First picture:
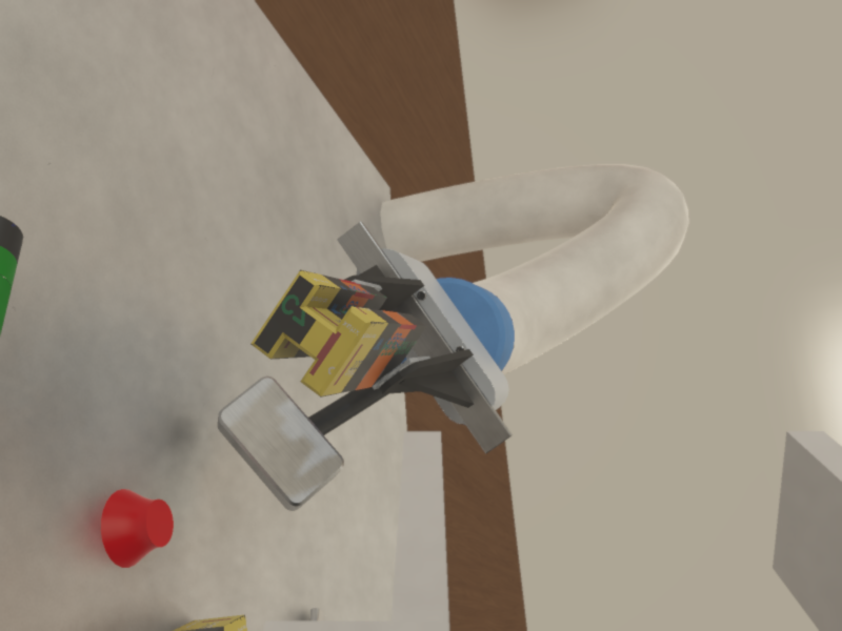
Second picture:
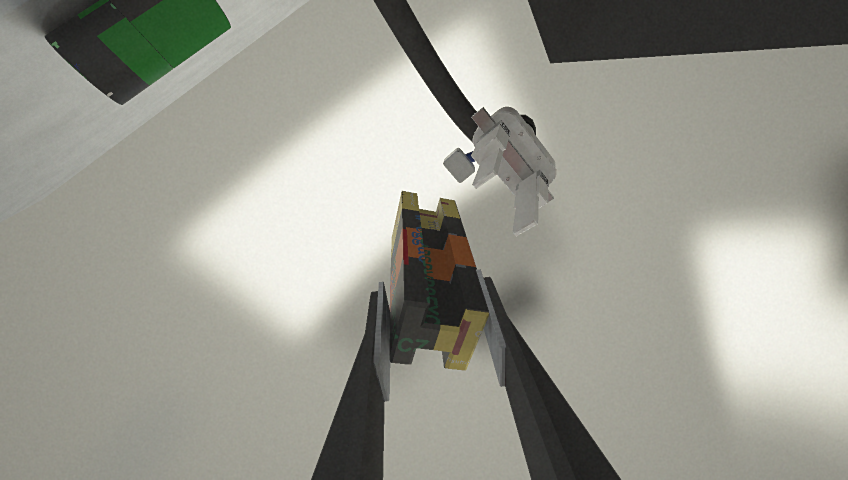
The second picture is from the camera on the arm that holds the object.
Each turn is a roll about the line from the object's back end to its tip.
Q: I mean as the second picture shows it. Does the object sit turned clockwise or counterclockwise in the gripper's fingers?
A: clockwise
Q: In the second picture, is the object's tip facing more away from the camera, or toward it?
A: away
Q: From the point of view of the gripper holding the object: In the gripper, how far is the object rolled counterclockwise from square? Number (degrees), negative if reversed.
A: -19
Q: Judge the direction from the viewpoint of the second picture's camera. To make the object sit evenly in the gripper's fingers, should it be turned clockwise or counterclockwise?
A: counterclockwise
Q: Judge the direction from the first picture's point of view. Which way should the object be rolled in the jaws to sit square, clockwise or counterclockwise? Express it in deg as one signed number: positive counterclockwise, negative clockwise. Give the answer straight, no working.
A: -19
